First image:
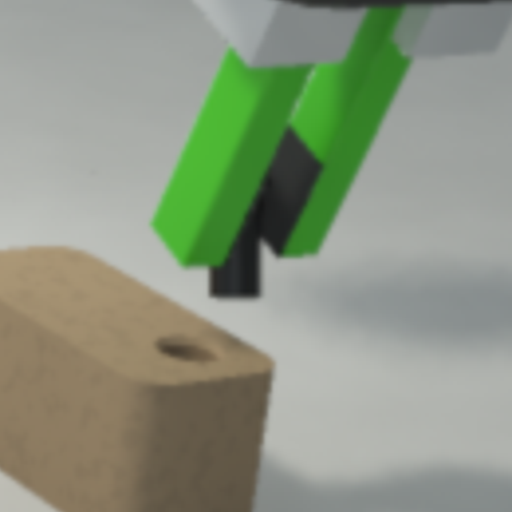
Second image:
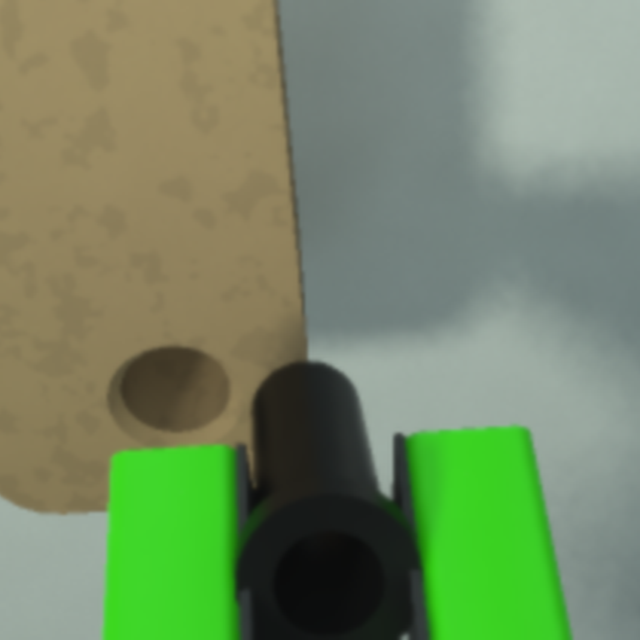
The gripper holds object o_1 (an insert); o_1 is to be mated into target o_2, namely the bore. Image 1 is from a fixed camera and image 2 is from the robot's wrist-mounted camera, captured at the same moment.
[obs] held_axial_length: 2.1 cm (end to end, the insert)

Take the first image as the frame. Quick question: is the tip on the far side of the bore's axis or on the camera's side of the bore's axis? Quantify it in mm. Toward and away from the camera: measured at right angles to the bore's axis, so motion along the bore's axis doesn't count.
Far side, 10.8 mm
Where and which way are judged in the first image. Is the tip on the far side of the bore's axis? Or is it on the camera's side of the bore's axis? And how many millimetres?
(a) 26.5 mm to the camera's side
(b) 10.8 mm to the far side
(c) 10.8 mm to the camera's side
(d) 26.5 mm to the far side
b
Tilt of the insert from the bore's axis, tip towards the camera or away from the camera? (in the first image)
Towards
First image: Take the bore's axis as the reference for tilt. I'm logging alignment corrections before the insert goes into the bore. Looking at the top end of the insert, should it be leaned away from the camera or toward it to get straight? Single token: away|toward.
toward
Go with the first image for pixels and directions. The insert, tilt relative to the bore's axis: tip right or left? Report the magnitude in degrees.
Right, 7.9 deg
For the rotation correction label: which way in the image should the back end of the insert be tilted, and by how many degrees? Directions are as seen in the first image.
Right, 7.9°
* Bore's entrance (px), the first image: (189, 348)
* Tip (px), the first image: (235, 297)
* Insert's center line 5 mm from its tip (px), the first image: (235, 268)
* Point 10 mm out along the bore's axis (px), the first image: (197, 294)
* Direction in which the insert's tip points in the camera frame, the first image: [0.00, 1.00, 0.06]
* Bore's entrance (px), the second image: (175, 399)
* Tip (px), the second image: (306, 413)
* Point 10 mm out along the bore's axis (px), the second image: (168, 489)
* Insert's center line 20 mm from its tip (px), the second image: (327, 570)
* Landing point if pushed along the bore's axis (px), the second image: (302, 354)
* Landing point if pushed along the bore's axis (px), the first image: (229, 333)
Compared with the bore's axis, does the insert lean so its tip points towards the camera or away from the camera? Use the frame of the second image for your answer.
Away
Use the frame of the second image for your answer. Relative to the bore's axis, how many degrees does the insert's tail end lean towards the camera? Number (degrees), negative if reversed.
+15.6
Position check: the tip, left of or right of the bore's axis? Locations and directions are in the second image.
Right
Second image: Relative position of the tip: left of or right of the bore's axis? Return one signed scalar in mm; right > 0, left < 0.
+11.5
